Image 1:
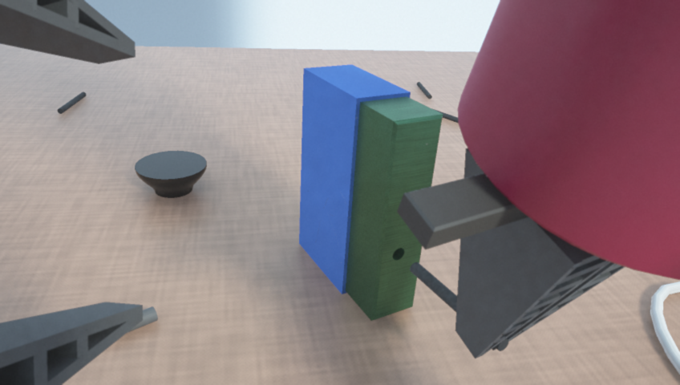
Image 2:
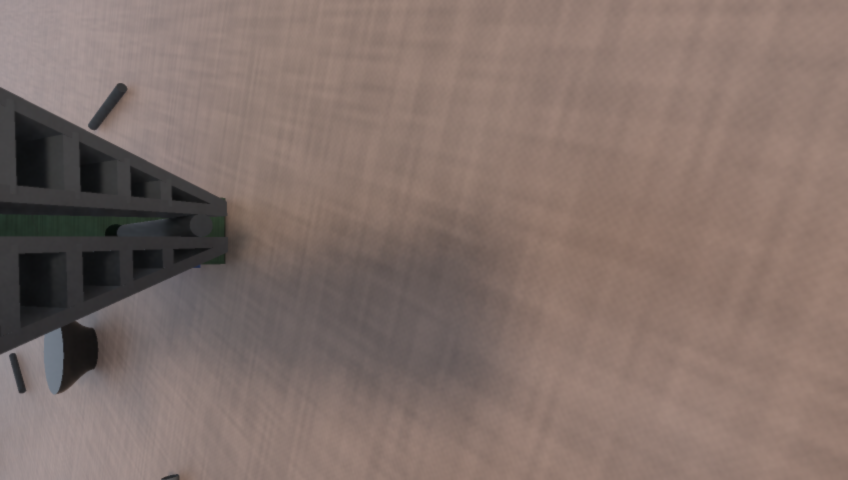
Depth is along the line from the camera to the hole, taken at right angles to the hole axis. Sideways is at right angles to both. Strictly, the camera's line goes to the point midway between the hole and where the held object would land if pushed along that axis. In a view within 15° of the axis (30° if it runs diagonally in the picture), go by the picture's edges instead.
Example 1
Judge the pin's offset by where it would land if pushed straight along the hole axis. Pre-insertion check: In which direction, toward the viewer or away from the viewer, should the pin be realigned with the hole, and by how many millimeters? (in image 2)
Away from the viewer, 1 mm

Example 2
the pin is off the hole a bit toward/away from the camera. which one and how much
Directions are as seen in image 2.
toward, 1 mm
